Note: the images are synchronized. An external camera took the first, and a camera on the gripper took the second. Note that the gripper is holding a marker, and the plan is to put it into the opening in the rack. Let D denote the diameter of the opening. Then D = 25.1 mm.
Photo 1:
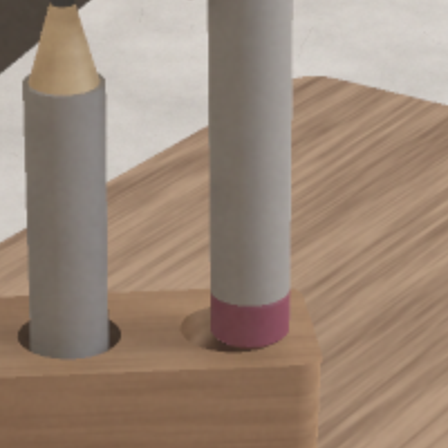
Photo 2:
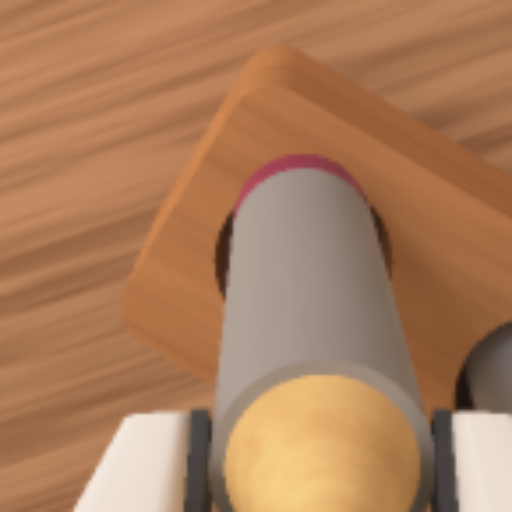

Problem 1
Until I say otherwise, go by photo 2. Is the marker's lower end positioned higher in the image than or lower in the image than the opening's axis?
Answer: higher
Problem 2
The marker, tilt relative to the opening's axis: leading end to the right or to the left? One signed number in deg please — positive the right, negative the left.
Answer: -1.3
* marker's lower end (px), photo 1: [249, 331]
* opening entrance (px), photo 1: [232, 328]
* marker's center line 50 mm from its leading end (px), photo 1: [250, 136]
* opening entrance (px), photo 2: [303, 261]
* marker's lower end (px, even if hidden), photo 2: [302, 218]
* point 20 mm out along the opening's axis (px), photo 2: [303, 299]
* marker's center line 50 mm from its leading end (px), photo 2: [310, 321]
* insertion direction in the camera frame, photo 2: [-0.01, -0.14, 0.99]
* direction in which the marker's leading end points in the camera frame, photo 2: [-0.03, -0.14, 0.99]
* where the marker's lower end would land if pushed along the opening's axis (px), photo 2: [302, 215]
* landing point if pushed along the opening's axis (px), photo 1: [249, 338]
